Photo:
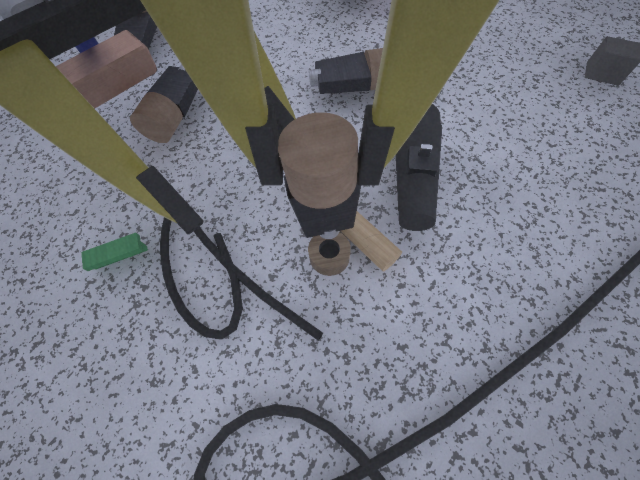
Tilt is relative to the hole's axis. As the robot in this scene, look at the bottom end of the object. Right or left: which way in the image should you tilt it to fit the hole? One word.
left

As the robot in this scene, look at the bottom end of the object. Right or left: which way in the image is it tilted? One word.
right

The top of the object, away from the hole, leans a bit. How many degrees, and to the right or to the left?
2.4° to the left

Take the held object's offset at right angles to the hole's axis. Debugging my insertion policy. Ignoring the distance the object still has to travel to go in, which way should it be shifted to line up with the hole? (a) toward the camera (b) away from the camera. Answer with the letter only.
a
